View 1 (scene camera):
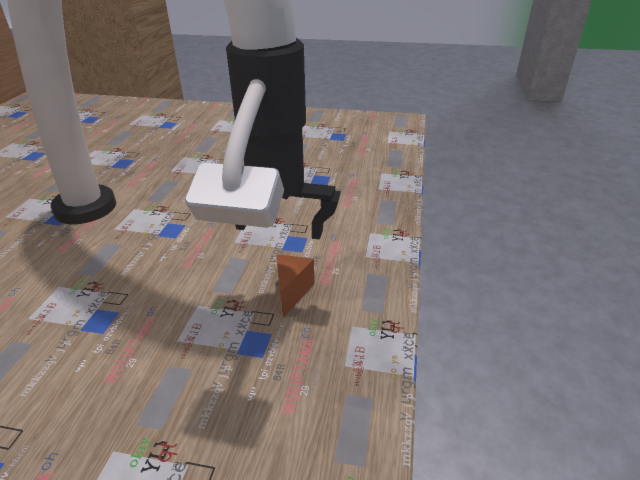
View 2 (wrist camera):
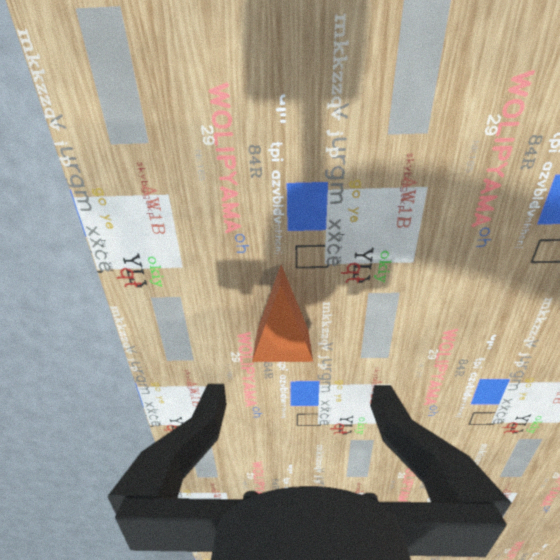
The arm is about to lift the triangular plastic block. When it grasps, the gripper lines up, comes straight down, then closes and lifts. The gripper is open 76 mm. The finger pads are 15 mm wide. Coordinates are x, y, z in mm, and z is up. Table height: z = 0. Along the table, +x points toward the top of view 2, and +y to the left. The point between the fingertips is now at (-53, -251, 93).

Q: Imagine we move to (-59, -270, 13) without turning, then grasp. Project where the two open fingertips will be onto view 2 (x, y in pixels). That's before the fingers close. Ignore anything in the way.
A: (269, 320) and (363, 321)

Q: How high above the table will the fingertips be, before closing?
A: 13 mm

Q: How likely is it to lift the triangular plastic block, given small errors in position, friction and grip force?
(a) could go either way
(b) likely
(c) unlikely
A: c
